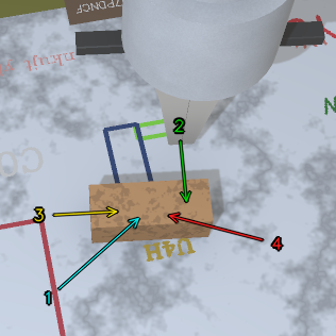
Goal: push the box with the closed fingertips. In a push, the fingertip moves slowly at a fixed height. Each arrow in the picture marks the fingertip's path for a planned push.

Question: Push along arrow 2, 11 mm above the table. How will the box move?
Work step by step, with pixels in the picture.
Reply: The push goes from (180, 141) to (186, 200).
In the picture, it goes mostly down.
The center of mass is at (149, 211).
The push's line passes right of the center of mass.
Pushing down, right of the center of mass, turns it clockwise.
Answer: It slides, and turns clockwise by about 15° (seen from above).
